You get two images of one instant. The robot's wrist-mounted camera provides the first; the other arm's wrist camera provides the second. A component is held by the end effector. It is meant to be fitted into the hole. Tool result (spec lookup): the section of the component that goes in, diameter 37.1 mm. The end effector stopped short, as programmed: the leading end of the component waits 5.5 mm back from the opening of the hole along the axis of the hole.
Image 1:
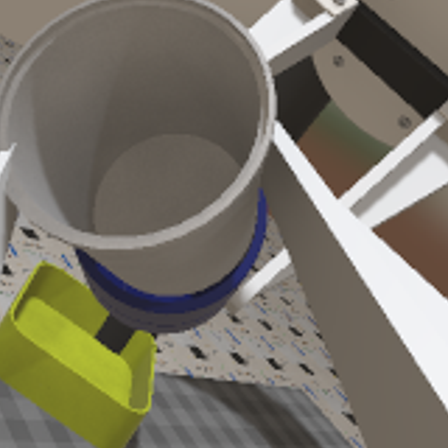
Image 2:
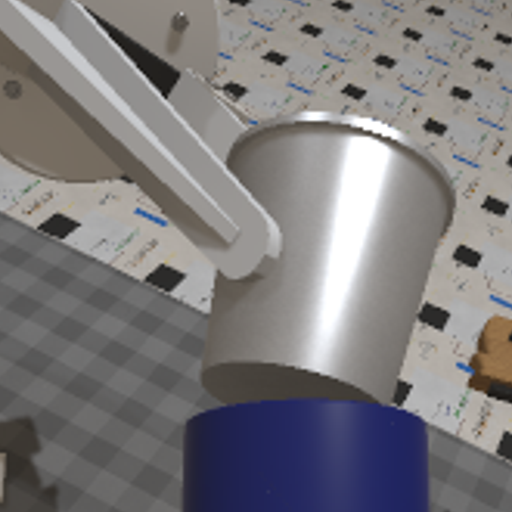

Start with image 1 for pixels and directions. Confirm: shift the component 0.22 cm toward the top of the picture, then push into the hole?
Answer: No. Swing the component's rear end 10.9 degrees to the right and 6.5 degrees toward the bottom of the picture, pivoting on its leading end. Then make that move, and push it straight in.
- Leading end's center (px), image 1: [172, 207]
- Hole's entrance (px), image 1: [166, 204]
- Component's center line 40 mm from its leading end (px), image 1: [136, 123]
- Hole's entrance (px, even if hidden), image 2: [305, 427]
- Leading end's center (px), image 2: [292, 400]
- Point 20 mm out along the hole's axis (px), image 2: [304, 328]
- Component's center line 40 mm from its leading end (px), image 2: [332, 222]
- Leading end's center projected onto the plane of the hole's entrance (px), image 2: [292, 428]
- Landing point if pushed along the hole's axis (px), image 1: [171, 214]
